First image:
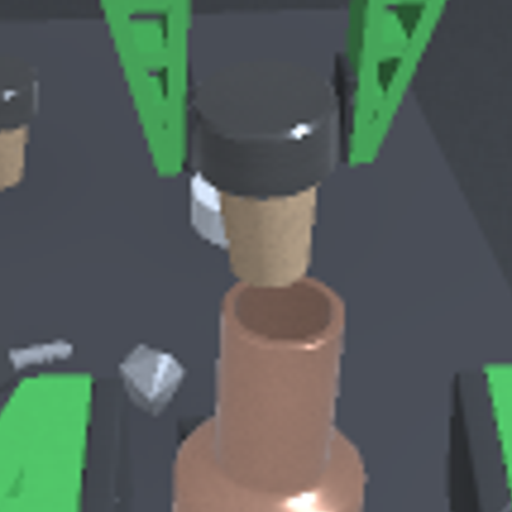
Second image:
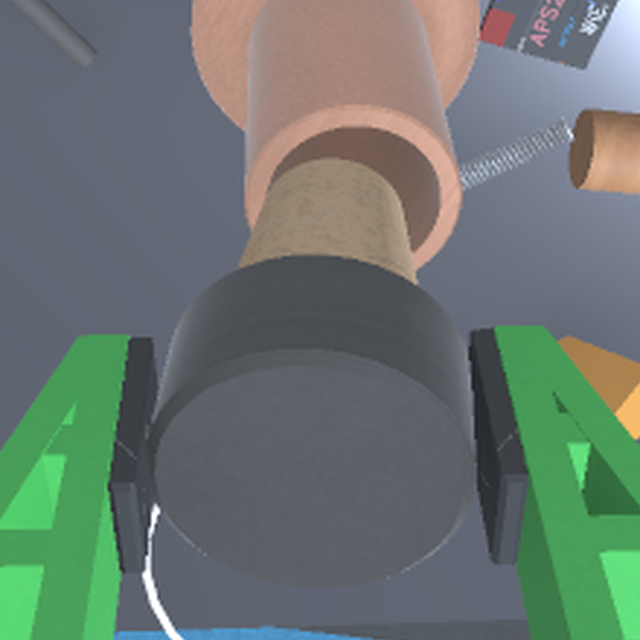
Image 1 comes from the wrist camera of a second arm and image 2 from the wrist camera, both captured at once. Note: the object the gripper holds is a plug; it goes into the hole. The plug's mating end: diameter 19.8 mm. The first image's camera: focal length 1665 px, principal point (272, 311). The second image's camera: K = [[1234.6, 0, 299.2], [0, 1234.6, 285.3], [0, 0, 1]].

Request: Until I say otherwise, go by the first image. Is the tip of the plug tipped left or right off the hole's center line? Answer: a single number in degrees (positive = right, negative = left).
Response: 5.1
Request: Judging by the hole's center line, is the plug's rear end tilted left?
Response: yes
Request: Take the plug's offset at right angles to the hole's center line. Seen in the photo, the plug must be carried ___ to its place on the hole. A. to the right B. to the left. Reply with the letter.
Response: A
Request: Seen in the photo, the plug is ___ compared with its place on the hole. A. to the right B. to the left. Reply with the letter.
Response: B
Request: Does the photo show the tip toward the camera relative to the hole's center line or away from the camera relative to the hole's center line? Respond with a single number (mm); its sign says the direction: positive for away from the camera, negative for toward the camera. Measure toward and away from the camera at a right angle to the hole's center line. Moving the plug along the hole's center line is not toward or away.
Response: 3
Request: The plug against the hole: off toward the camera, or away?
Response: away
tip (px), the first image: (269, 264)
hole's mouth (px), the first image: (283, 309)
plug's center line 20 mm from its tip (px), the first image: (266, 183)
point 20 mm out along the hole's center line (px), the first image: (290, 229)
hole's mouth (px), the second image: (353, 203)
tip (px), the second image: (332, 219)
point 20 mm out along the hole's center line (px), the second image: (364, 307)
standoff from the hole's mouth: 9 mm
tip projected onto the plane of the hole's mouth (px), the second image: (329, 177)
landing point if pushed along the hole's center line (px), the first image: (266, 298)
